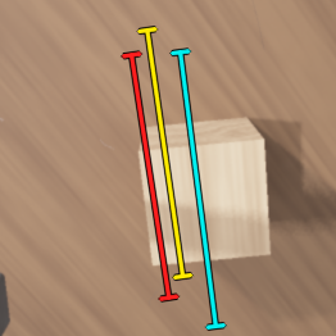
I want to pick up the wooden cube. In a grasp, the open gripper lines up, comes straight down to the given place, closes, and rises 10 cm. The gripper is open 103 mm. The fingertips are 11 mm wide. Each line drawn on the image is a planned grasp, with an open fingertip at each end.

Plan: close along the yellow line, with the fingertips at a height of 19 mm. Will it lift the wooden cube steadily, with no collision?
Yes
